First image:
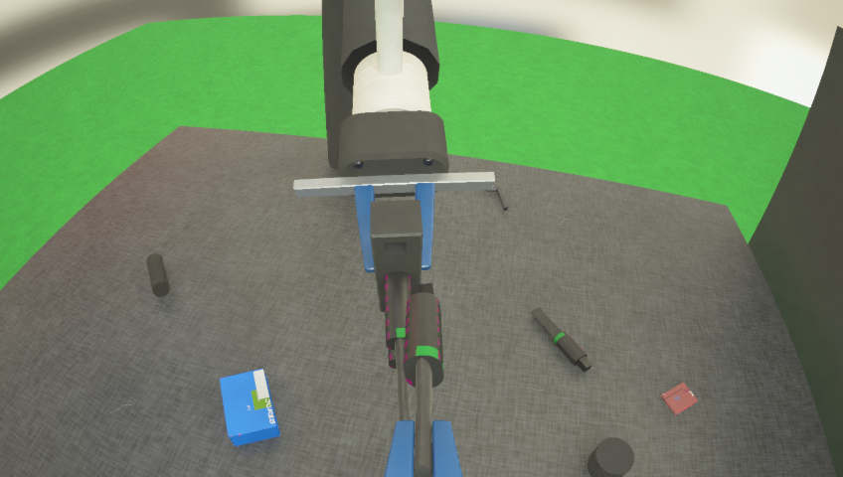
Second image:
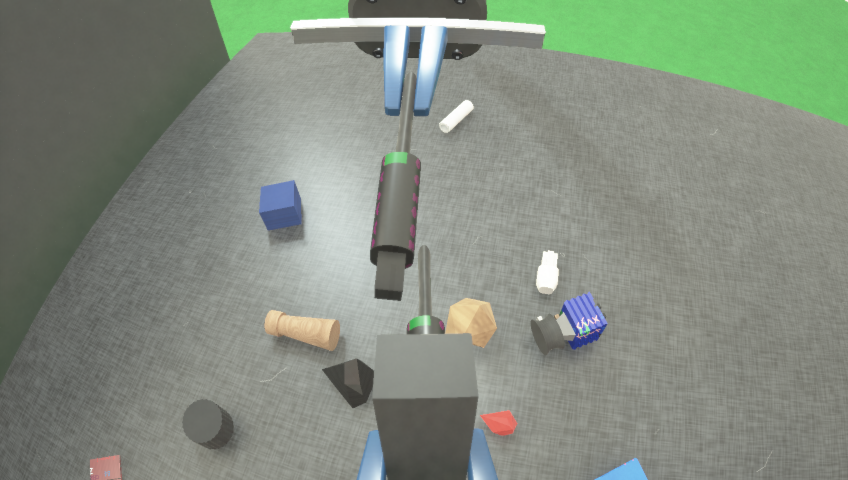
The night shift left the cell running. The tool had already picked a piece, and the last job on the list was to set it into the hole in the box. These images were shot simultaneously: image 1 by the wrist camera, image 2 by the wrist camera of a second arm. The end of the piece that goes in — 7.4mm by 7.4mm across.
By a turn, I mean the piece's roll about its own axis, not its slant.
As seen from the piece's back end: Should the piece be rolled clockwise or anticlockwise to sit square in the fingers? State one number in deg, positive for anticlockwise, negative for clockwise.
-7
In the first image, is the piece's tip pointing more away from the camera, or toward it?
Away
